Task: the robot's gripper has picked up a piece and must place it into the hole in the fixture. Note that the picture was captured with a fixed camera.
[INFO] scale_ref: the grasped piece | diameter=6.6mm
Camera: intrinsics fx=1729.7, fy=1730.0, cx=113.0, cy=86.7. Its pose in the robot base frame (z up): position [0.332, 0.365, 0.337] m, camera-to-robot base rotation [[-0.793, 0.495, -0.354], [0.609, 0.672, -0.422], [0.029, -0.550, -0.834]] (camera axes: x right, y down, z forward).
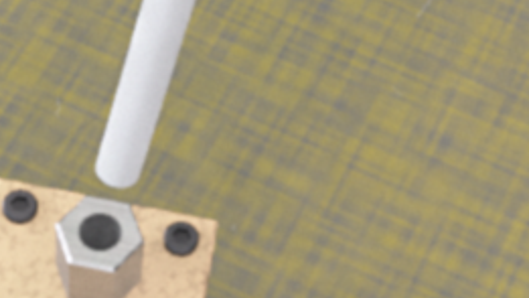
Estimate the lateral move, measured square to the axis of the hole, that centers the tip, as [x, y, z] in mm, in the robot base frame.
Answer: [1.0, -2.2, 0.0]
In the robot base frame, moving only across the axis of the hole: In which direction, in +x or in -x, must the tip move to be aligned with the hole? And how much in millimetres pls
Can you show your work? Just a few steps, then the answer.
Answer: Move right ≈ -2.2 mm, along [-0.76, 0.64, 0.00]
Move away from the camera ≈ 1.1 mm, along [-0.64, -0.76, 0.00]
x: -2.2 × -0.76 + 1.1 × -0.64 = 1.0 mm
Final answer: +x, 1.0 mm
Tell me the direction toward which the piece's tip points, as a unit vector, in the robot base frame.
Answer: [0.23, 0.03, -0.97]
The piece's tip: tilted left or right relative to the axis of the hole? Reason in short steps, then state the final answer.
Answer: Tip at (117, 170)
30 mm back along its center line: (160, 30)
If it were straight, that would be at (124, 56)
The difference has a component of 34.4 px right
At about 7.38 px/mm, that's 34.4 / 7.38 = 4.7 mm
Its top leans asin(4.7 / 30) = 9° that way, so its tip points left
Final answer: Left
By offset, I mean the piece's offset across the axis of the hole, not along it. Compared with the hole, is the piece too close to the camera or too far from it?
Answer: Too close
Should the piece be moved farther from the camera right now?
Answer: Yes
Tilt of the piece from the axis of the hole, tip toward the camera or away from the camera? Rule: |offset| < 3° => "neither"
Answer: Toward
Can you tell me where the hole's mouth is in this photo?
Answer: (100, 232)
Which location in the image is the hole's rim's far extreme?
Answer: (101, 212)
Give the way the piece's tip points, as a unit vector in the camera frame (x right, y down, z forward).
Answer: [-0.19, 0.67, 0.72]
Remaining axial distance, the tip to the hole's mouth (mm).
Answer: 21.4 mm
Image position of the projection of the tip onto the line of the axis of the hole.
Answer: (103, 163)
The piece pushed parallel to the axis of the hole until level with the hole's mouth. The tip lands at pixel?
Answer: (113, 238)
